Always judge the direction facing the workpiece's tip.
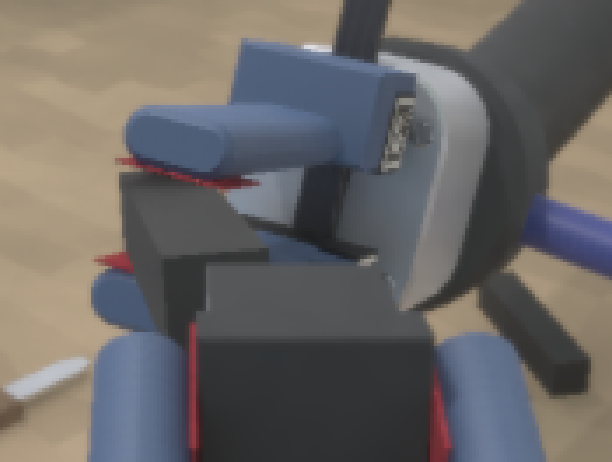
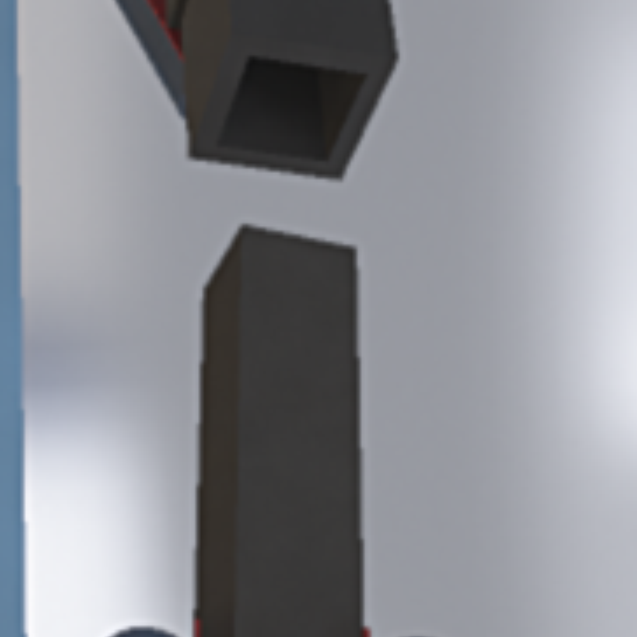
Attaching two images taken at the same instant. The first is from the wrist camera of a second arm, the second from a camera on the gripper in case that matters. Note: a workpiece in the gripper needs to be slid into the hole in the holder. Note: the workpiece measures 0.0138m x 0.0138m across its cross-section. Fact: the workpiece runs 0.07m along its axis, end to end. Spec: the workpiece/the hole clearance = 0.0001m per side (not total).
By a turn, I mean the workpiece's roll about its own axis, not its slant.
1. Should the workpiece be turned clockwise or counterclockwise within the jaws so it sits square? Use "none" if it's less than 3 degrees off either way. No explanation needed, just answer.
Clockwise
